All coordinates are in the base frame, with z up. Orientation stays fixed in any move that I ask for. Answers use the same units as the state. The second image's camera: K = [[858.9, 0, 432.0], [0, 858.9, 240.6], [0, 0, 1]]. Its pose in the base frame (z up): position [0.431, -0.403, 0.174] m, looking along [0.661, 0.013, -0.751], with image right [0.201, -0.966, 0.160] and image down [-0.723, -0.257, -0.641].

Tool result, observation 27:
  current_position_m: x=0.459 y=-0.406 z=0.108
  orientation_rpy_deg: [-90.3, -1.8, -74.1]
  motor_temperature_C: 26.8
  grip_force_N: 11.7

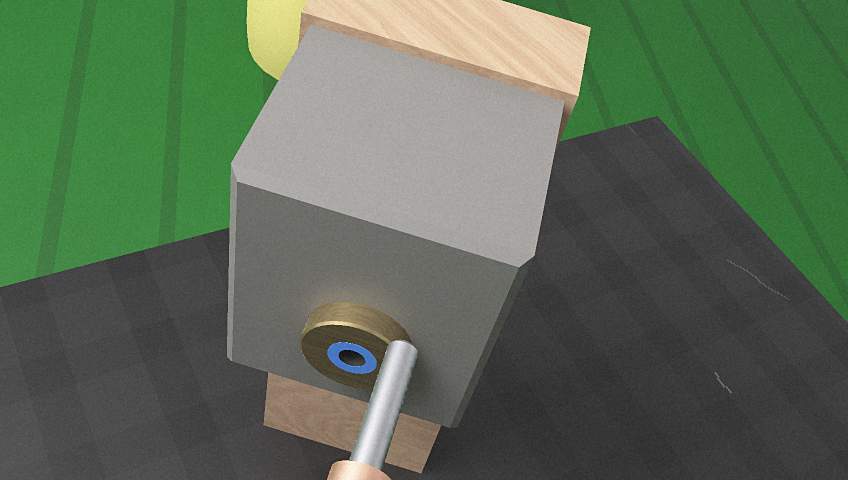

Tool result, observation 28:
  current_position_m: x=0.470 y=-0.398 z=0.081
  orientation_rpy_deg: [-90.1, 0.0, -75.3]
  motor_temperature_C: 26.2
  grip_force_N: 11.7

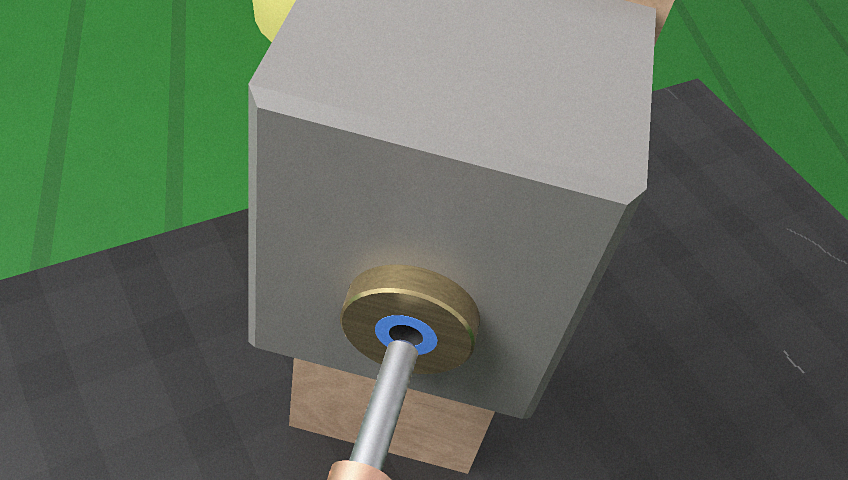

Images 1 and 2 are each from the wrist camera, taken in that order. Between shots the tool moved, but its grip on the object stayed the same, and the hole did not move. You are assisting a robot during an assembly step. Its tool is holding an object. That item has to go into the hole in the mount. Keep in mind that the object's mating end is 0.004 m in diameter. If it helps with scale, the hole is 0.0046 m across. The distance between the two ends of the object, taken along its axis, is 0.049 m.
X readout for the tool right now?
0.470

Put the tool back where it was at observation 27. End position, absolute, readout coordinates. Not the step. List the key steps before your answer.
Now at x=0.470 y=-0.398 z=0.081
Move by x=-0.011 y=-0.008 z=0.027
x: 0.470 - 0.011 = 0.459
y: -0.398 - 0.008 = -0.406
z: 0.081 + 0.027 = 0.108
Answer: x=0.459 y=-0.406 z=0.108

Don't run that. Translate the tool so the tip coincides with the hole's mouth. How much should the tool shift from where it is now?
x=0.003 y=0.000 z=-0.002
